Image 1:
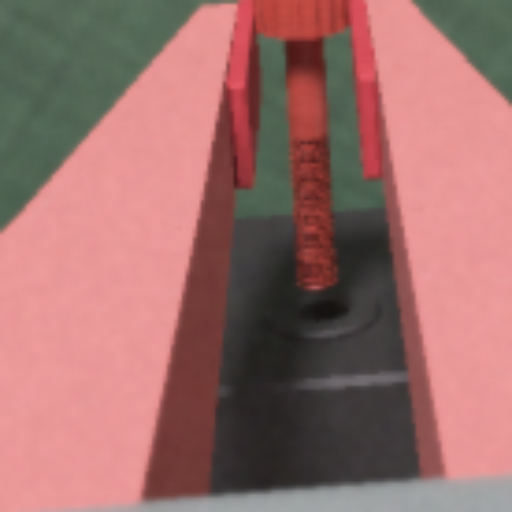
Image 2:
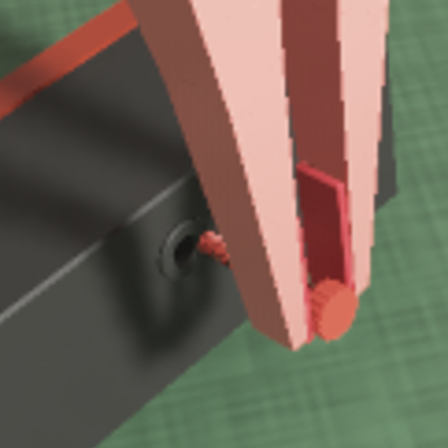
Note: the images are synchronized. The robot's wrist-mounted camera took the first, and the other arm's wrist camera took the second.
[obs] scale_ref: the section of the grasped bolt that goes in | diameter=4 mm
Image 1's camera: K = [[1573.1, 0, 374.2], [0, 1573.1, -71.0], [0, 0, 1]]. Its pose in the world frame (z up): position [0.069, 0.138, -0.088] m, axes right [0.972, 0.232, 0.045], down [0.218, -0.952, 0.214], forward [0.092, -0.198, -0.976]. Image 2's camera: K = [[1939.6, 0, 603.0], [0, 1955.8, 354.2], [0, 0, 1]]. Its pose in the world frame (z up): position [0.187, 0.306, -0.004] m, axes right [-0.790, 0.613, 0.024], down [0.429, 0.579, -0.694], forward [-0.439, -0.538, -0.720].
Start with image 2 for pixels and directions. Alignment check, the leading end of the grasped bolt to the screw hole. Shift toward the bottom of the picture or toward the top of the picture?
down
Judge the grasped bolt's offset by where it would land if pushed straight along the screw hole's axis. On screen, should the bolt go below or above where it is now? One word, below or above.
below
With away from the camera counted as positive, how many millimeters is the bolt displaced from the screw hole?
-4 mm
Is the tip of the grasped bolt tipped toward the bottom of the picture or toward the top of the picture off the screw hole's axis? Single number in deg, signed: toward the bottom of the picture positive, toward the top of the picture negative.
0
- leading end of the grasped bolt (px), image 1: (316, 280)
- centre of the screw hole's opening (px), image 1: (322, 306)
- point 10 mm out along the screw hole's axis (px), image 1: (315, 216)
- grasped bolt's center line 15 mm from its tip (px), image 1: (309, 139)
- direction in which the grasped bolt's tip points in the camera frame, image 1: [0.04, 0.97, 0.25]
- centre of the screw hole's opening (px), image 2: (186, 250)
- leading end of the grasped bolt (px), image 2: (206, 241)
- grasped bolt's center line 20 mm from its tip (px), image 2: (291, 288)
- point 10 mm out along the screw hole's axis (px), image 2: (228, 274)
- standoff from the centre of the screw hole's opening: 5 mm
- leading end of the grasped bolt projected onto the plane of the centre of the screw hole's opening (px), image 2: (184, 229)
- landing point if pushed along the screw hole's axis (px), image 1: (320, 328)
